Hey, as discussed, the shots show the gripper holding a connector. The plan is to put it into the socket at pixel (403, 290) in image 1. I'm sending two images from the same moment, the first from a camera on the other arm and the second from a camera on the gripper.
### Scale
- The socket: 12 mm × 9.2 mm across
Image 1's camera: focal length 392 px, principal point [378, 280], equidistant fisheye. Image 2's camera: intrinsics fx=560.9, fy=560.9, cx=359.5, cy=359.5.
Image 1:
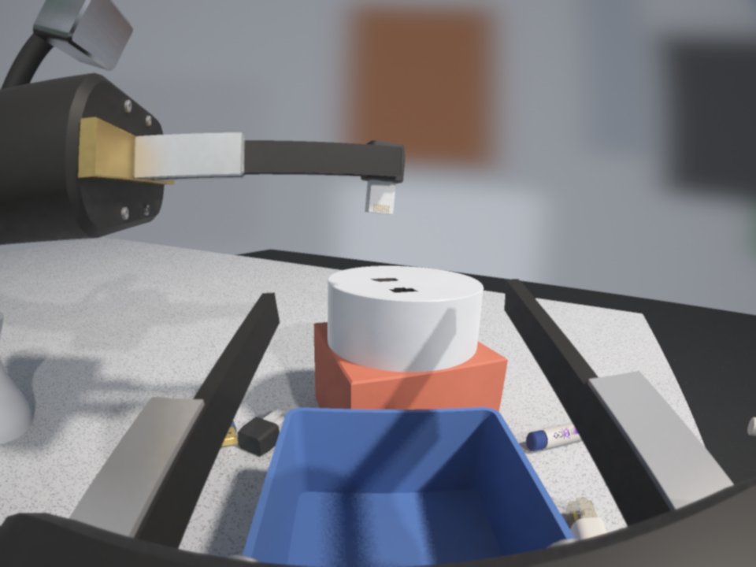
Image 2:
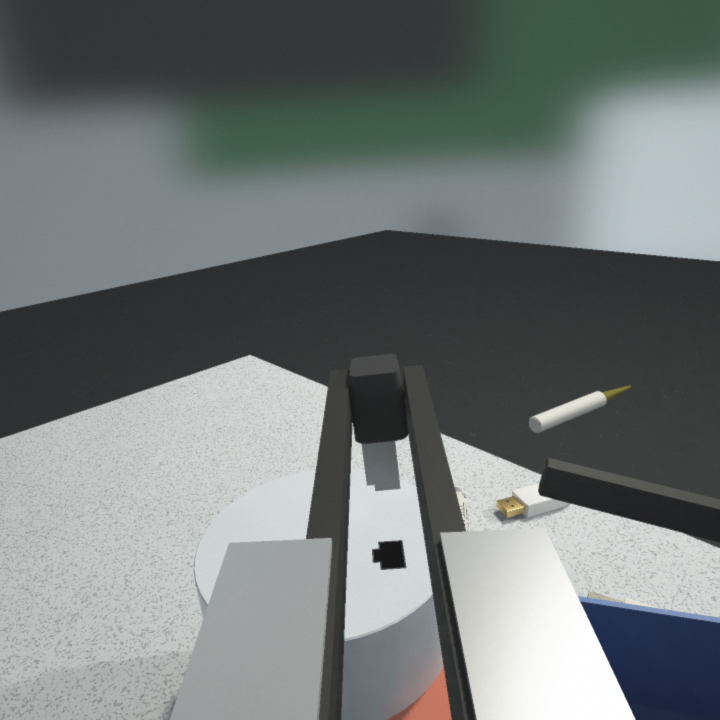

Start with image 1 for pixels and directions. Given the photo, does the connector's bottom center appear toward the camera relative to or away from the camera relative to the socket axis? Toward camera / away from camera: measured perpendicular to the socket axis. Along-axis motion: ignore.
toward

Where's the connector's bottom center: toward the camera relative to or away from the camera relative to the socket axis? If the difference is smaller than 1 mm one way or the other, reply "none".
toward

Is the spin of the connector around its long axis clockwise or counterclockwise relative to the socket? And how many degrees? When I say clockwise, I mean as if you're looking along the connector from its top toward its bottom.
2° clockwise

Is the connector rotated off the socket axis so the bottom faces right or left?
left

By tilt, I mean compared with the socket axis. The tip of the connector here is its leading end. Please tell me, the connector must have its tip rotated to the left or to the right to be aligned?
To the right.

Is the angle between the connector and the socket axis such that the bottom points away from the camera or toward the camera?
toward
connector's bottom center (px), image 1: [378, 213]
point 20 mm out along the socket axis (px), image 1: [405, 249]
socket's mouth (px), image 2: [391, 554]
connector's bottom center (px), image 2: [387, 479]
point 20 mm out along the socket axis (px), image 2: [389, 501]
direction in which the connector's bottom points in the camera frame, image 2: [0.12, 0.95, 0.29]
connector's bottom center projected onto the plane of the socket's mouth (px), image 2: [392, 587]
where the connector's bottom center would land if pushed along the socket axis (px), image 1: [376, 291]

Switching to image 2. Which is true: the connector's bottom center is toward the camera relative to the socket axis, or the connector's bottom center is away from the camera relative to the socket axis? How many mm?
14.0 mm toward

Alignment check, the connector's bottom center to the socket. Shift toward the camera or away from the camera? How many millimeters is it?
14.0 mm away

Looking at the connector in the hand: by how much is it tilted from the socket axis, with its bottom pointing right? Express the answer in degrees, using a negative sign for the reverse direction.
3

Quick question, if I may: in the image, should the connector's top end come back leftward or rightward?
It should come back 3° rightward.
